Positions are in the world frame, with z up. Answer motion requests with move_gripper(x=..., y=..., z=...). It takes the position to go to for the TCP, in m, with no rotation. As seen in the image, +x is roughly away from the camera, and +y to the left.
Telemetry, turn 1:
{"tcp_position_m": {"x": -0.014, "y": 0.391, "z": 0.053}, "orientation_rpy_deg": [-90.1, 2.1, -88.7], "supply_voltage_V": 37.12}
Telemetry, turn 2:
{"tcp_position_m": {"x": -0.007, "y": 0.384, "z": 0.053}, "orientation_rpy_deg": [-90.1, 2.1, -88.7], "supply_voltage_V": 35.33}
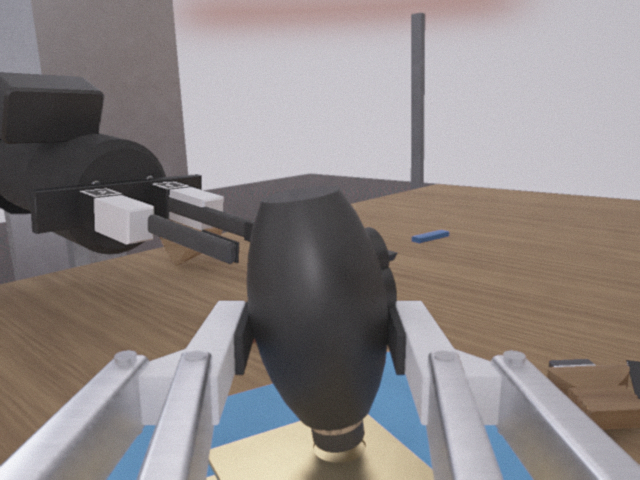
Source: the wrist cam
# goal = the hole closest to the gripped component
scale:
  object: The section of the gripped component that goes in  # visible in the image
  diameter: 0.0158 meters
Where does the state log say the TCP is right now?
{"x": -0.007, "y": 0.384, "z": 0.053}
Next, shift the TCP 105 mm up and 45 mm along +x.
move_gripper(x=0.038, y=0.384, z=0.158)
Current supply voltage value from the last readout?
35.33 V
